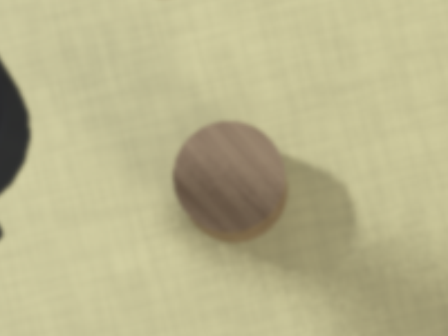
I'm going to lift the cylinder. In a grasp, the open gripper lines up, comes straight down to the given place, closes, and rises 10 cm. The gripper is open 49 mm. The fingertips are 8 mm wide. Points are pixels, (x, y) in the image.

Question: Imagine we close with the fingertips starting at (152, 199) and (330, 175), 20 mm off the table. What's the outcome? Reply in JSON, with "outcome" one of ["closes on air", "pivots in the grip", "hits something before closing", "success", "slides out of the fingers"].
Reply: {"outcome": "success"}
